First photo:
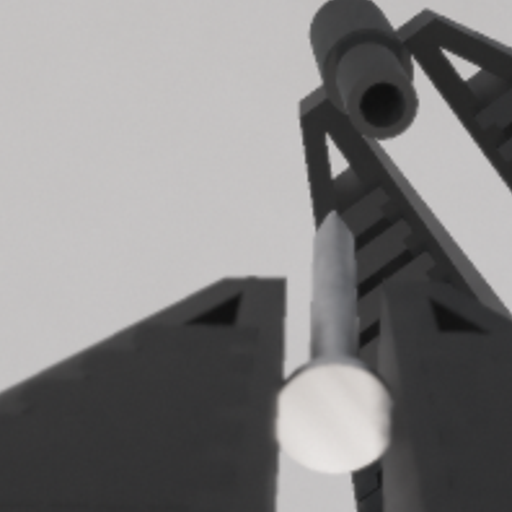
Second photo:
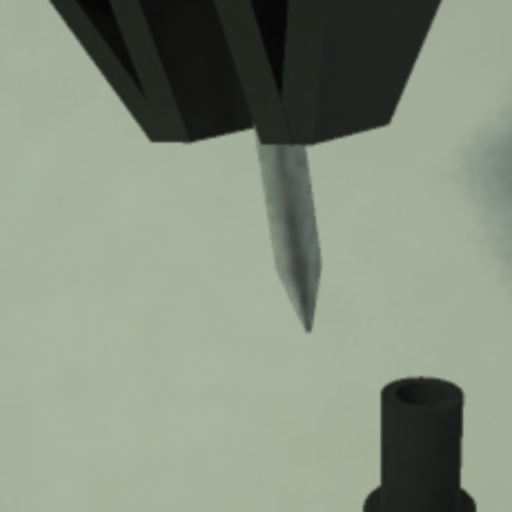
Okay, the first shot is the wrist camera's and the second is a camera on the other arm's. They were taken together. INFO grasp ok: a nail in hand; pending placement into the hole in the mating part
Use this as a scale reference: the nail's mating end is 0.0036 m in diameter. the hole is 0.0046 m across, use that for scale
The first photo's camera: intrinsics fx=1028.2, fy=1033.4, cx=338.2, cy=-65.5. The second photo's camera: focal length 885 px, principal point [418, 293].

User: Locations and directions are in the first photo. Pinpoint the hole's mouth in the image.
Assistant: [382, 105]

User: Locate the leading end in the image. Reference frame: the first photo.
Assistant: [333, 213]

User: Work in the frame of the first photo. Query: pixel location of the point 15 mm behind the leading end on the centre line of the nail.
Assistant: [333, 304]

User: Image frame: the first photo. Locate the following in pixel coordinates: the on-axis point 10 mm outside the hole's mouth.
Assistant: [399, 139]

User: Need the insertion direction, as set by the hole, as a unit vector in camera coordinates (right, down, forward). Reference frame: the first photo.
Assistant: [-0.10, -0.14, 0.98]

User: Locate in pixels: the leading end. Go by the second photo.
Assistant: [308, 331]

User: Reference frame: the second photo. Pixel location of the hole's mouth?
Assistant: [422, 393]

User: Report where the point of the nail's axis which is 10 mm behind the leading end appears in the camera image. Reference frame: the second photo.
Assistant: [290, 208]

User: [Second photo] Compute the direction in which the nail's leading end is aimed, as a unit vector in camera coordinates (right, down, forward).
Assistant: [0.10, 0.94, 0.31]

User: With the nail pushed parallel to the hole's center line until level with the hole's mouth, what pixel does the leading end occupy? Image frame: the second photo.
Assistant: [310, 409]

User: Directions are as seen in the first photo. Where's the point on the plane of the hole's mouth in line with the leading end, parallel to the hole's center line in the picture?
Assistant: [326, 185]

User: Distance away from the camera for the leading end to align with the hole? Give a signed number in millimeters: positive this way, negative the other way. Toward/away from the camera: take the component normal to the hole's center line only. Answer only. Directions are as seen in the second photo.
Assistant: 2.9

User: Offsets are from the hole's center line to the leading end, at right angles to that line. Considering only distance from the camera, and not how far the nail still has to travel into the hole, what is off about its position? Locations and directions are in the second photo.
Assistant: It is too close to the camera

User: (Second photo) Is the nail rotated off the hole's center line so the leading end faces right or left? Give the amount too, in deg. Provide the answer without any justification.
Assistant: 7° right

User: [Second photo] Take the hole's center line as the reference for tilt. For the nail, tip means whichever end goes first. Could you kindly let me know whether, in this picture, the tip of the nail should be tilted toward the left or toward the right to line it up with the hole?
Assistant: The tip should be tilted toward the left.

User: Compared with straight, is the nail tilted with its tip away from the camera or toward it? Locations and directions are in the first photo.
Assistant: It's tilted with its tip toward the camera.

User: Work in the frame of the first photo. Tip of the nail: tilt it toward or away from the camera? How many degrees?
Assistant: Away, 2°
